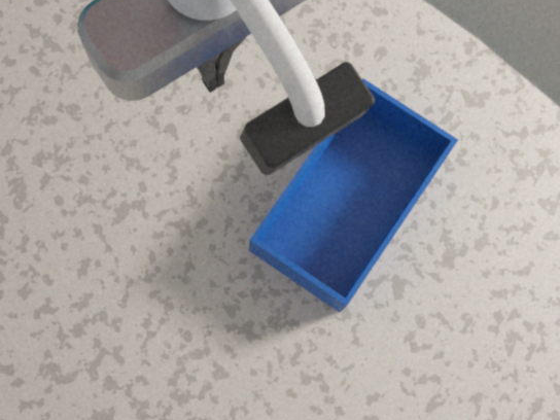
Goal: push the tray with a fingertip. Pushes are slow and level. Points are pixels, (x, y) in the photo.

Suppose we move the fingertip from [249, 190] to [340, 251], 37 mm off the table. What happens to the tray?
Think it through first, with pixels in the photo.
In the photo, it goes mostly right.
The center of mass is at [350, 198]. Projected to the push's height, it's at [353, 192].
The push's line passes below the center of mass.
Pushing right, below the center of mass, turns it counterclockwise.
Answer: It slides, and turns counterclockwise by about 35° (seen from above).
